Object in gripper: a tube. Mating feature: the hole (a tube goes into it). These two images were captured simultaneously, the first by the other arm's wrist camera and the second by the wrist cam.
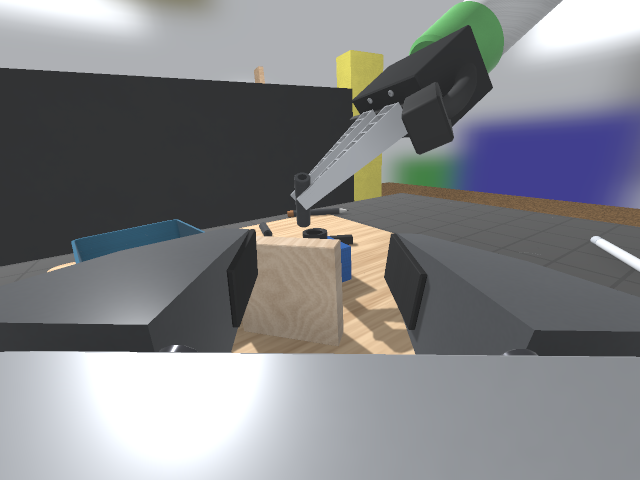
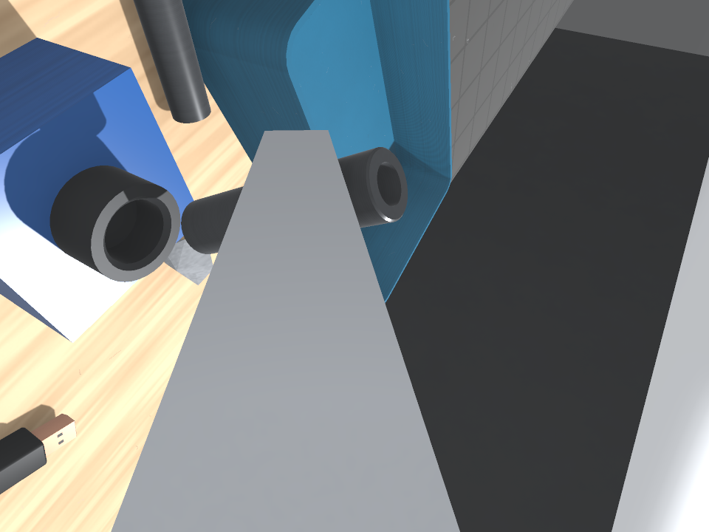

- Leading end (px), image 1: (303, 222)
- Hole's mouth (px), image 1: (314, 231)
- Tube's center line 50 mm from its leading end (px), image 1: (302, 179)
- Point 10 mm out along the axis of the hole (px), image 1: (314, 221)
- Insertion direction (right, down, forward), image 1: [0.06, 0.94, 0.32]
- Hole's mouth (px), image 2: (139, 234)
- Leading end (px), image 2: (205, 226)
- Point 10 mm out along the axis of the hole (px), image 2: (170, 249)
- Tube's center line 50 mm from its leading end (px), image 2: (380, 186)
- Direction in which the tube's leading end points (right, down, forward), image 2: [-0.80, 0.09, 0.59]
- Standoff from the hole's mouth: 11 mm
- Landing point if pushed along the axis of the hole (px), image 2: (173, 211)
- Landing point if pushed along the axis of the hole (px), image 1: (304, 233)
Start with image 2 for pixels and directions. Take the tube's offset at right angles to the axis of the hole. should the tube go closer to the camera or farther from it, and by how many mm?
closer to the camera, 6 mm
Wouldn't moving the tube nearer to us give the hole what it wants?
Yes
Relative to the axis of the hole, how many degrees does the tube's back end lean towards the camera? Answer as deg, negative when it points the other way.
+21
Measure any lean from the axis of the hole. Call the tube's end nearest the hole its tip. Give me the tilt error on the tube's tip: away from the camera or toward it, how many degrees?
Away from the camera, 21°
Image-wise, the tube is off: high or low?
High
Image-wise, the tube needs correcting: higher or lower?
Lower
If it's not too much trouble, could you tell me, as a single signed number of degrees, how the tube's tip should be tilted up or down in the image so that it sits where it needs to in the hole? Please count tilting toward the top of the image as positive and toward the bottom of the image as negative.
+22°
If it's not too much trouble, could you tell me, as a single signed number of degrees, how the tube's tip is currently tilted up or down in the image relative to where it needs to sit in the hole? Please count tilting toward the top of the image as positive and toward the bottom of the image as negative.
-22°
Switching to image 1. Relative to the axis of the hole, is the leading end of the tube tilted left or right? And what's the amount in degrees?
Left, 2 deg
